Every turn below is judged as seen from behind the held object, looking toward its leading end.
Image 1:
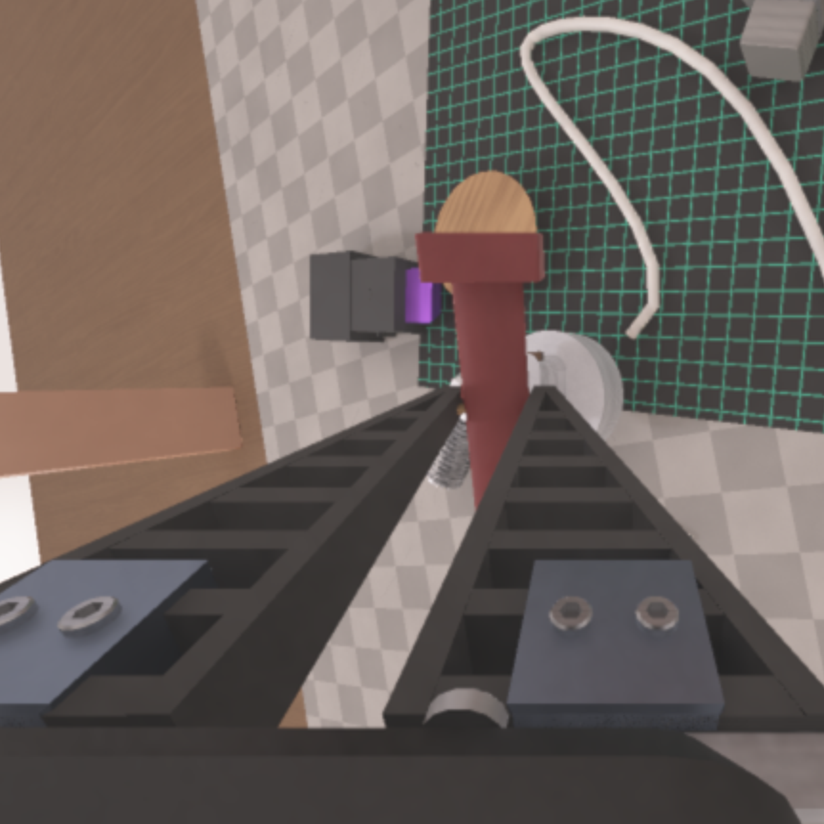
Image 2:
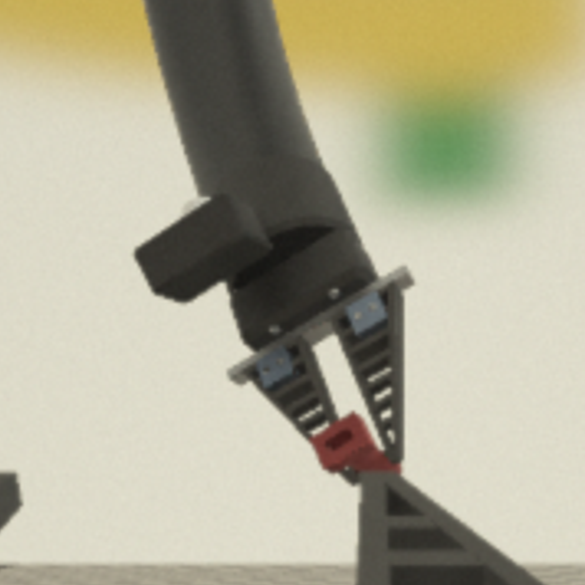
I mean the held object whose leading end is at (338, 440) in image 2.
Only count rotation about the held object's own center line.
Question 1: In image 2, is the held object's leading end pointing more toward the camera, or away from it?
toward

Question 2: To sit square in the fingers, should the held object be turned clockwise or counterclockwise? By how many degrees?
counterclockwise, 3°
